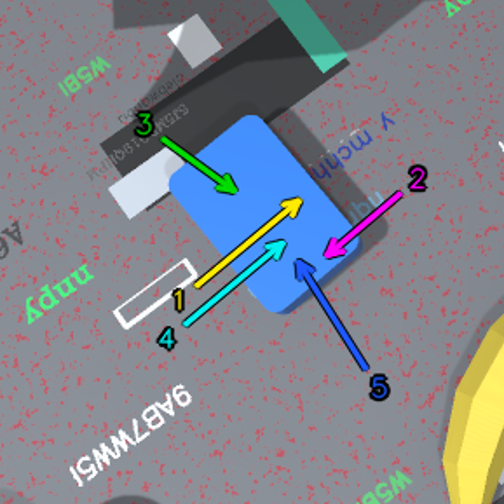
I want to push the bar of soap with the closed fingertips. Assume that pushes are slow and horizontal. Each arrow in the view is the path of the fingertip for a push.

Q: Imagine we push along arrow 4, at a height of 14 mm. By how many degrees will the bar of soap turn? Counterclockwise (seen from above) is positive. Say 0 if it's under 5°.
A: 24
